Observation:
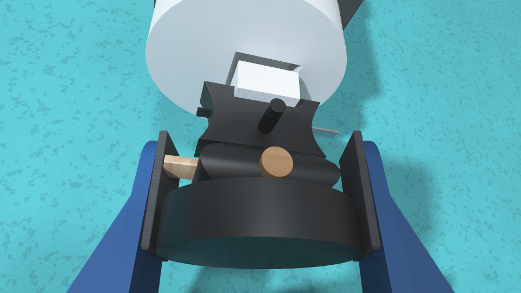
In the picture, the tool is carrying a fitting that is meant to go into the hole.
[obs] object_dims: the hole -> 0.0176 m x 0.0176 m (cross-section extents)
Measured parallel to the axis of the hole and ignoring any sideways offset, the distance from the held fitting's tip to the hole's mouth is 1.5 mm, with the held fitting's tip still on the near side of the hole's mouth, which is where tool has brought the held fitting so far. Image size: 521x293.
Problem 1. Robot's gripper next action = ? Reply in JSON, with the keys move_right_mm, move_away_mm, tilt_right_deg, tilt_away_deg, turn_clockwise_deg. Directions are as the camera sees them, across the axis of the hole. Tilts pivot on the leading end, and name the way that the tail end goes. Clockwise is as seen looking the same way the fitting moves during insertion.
{"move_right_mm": 0.0, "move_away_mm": 0.1, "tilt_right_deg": 0, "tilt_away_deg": 0, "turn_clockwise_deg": 0}
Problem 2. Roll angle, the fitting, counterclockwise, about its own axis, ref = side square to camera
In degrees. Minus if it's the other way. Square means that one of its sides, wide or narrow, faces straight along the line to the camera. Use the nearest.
-17
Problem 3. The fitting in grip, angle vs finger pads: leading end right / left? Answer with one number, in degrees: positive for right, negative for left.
0
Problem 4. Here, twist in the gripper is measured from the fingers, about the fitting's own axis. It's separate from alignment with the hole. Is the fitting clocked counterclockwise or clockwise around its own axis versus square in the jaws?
clockwise
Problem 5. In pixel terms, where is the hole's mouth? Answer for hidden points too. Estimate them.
[259, 80]
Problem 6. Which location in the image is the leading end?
[260, 84]
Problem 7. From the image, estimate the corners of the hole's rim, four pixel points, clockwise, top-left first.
[237, 54], [298, 67], [277, 102], [225, 93]
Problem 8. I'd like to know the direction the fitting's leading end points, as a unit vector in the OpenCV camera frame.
[0.00, -0.88, 0.47]
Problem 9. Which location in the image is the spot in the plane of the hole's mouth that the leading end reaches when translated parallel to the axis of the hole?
[260, 80]
